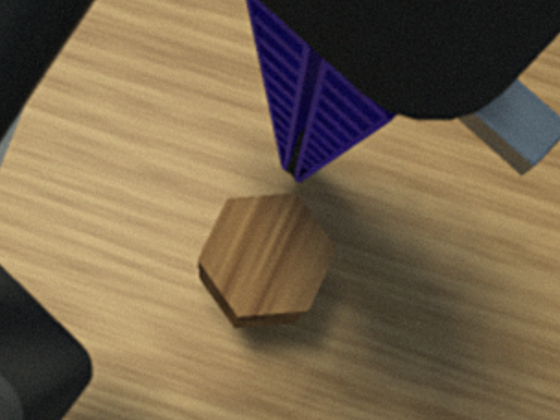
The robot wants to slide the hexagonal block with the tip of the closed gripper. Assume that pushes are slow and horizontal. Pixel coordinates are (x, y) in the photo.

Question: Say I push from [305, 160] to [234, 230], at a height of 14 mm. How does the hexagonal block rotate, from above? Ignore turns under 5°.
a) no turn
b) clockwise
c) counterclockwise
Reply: c
